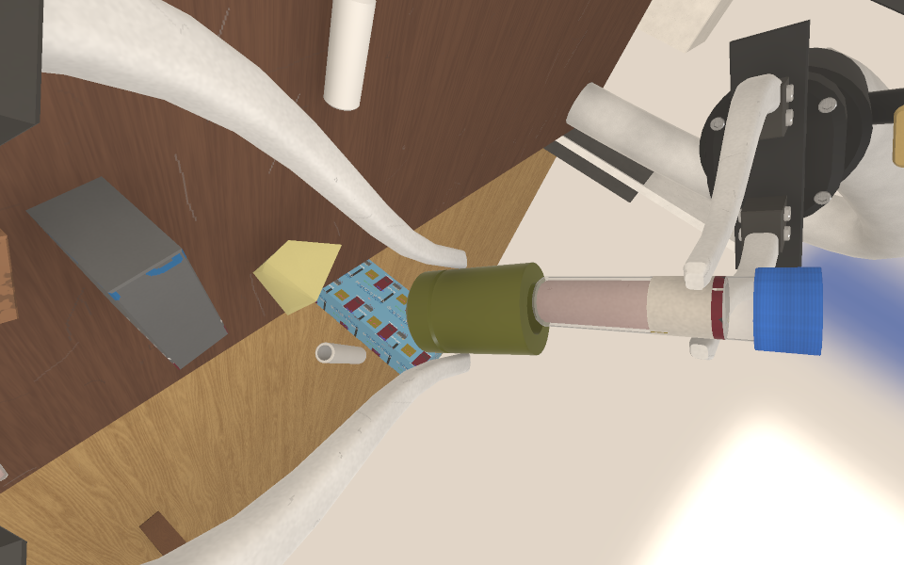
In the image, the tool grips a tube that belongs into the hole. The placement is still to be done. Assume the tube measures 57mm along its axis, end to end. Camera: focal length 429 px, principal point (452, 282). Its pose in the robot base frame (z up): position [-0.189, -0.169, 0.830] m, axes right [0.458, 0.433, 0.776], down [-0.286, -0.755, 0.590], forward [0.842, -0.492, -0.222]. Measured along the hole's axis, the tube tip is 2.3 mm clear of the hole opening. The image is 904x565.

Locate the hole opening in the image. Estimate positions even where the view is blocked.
(536, 308)
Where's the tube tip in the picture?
(542, 301)
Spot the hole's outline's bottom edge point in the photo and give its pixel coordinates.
(537, 334)
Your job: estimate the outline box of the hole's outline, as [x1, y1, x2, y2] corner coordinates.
[527, 282, 544, 334]
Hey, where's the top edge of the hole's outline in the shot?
(534, 282)
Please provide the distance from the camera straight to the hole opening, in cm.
12.1 cm
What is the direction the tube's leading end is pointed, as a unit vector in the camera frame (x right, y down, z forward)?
[-0.79, -0.01, 0.62]
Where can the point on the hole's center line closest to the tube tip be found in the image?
(544, 308)
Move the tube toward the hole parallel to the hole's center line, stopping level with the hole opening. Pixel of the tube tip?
(534, 301)
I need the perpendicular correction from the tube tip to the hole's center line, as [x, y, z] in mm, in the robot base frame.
[0.7, -1.7, 1.5]
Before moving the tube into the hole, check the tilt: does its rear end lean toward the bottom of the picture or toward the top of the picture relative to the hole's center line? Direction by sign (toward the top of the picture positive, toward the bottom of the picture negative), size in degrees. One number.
-4.0
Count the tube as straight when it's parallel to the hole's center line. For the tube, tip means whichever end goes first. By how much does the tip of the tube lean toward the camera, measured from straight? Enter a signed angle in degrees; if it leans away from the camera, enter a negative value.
-8.4°
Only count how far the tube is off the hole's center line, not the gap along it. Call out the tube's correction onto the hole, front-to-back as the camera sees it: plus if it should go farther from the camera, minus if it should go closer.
+1.4 mm
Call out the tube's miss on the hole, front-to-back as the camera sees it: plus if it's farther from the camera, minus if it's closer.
-1.4 mm
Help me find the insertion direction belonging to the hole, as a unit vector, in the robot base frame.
[0.00, -0.66, -0.75]
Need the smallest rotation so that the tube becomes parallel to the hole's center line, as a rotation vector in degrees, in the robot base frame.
[-1, 7, -6]
